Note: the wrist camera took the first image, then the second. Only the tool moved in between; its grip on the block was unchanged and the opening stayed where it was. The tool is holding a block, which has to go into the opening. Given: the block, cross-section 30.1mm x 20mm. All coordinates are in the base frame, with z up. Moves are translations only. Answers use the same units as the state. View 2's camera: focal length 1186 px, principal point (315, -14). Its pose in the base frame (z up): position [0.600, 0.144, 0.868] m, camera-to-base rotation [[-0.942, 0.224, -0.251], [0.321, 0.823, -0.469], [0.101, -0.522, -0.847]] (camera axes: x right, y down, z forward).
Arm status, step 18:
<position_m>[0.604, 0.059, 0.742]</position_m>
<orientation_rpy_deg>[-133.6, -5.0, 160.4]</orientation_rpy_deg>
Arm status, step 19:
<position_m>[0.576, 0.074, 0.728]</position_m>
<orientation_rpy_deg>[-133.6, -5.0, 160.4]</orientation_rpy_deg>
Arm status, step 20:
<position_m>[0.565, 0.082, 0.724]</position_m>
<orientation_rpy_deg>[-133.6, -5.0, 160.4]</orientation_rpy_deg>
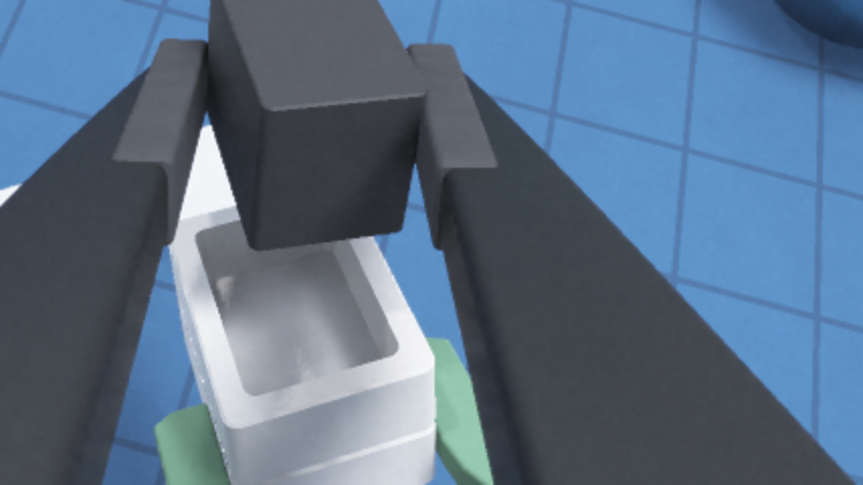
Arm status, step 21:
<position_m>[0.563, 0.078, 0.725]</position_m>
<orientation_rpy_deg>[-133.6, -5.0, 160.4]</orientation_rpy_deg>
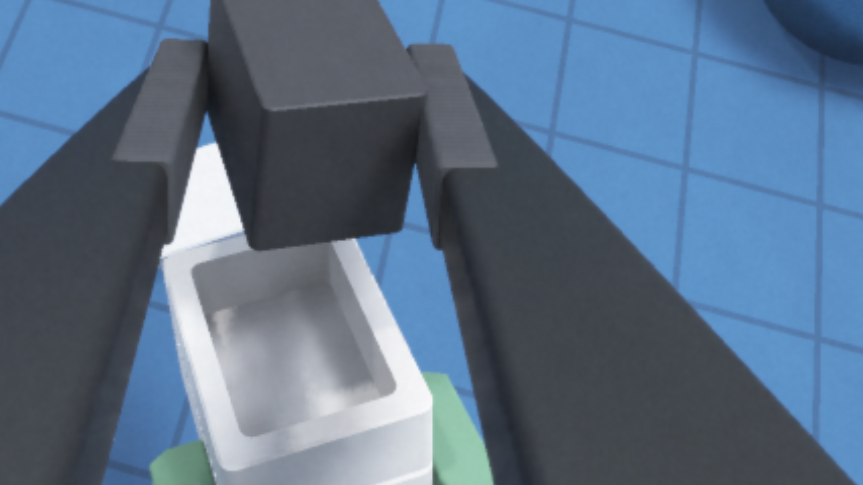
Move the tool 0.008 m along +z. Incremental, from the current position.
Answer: [0.000, 0.000, 0.008]

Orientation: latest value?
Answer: [-133.6, -5.0, 160.4]
